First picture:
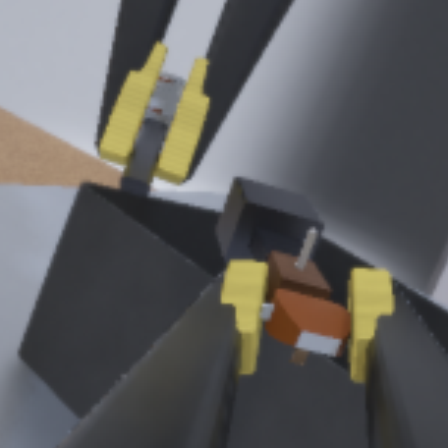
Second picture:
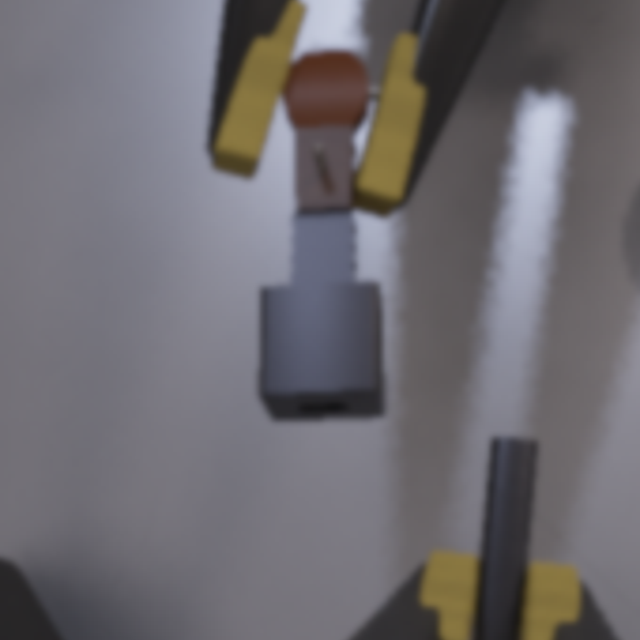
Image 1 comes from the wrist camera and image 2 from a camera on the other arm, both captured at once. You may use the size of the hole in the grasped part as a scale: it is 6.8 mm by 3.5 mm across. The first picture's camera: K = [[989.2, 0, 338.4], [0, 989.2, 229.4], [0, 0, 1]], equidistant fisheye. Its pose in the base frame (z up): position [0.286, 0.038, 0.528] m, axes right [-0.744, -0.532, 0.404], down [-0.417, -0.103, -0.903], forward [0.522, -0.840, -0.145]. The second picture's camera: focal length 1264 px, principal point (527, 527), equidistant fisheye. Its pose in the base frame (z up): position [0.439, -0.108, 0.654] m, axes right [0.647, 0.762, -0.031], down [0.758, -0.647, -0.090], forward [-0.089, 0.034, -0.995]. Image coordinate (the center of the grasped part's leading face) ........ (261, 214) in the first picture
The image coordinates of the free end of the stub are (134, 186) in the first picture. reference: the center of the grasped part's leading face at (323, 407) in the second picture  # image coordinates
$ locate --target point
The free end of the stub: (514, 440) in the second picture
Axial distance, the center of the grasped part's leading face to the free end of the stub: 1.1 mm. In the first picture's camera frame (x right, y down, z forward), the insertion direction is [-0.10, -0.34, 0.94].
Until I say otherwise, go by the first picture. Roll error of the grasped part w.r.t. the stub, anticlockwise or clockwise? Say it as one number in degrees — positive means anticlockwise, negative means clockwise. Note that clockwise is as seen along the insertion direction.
-1

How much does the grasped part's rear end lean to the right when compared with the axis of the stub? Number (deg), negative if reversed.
+8

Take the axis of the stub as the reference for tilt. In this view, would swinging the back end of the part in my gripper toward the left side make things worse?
No

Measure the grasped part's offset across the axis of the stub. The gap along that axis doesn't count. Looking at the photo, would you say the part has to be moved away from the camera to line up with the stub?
No

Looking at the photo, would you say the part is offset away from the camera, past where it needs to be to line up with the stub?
Yes

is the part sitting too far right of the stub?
yes

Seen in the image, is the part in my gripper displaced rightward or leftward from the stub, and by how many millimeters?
Rightward, 24.9 mm

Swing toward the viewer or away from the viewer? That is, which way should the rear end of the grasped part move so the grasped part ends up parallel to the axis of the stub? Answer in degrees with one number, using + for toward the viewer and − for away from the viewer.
+1

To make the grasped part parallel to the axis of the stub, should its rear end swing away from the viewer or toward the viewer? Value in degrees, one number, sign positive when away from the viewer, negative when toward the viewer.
-1

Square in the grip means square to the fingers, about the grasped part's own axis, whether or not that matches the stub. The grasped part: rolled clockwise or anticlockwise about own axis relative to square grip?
Clockwise
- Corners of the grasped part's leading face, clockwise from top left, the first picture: (234, 174), (309, 196), (288, 252), (214, 232)
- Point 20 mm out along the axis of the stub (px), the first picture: (123, 220)
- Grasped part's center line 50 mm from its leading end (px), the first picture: (314, 333)
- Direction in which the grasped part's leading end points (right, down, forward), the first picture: [-0.22, -0.36, 0.91]
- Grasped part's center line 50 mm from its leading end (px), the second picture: (326, 73)
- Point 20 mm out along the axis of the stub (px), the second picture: (527, 298)
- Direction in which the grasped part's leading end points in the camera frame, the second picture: [0.05, 0.98, -0.20]
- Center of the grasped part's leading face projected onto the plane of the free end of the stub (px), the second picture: (322, 416)
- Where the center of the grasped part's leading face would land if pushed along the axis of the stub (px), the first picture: (261, 212)
